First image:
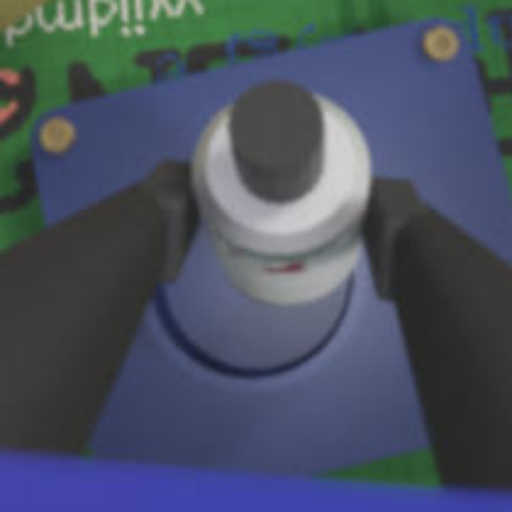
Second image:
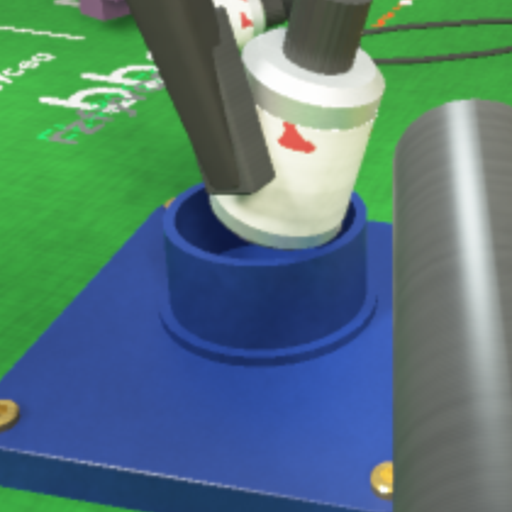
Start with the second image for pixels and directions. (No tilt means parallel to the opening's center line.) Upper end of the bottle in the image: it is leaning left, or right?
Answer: right
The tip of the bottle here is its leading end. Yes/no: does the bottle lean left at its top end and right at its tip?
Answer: no
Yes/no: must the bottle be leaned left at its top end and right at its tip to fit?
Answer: yes
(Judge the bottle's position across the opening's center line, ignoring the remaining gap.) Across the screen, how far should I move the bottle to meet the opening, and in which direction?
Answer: 1.5 mm to the left
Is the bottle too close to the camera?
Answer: Yes.
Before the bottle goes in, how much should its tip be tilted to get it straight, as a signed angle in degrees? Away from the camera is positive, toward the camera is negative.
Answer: -9°
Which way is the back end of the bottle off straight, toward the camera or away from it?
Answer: Toward the camera, by 9°.
